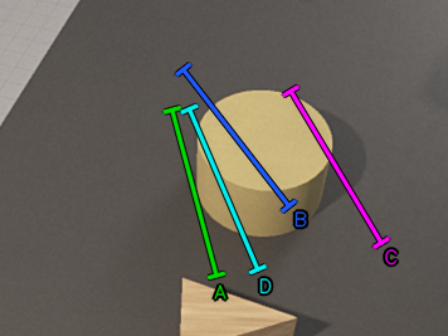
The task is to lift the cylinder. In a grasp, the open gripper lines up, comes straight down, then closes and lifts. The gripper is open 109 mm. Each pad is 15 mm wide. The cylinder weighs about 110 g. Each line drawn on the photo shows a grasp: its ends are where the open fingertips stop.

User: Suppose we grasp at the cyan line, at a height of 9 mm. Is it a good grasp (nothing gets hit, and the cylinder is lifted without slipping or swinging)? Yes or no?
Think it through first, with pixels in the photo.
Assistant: Open fingertips: [189, 109] and [257, 269]
Way in: clear.
The fingers overlap it by 28 mm from their tips.
Width at the pads: 60 mm
Once gripped, the pads press on it about 15° from head-on.
Weight: about 110 g
Center of mass: [261, 162], 22 mm horizontally from the middle of where it's gripped
The pads can hold that.
Answer: Yes
